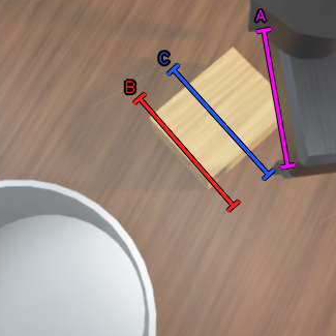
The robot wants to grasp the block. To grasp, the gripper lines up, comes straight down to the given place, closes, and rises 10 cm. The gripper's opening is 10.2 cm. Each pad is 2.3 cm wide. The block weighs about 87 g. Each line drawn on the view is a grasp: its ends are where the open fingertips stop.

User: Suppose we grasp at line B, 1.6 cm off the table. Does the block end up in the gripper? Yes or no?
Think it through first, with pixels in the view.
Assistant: Open fingertips: (139, 98) and (233, 205)
Way in: clear.
The fingers overlap it by 1.5 cm from their tips.
Width at the pads: 5.9 cm
Once gripped, the pads press on it head-on.
Weight: about 87 g
Center of mass: (220, 119), 3.4 cm horizontally from the middle of where it's gripped
The pads can hold that.
Answer: Yes
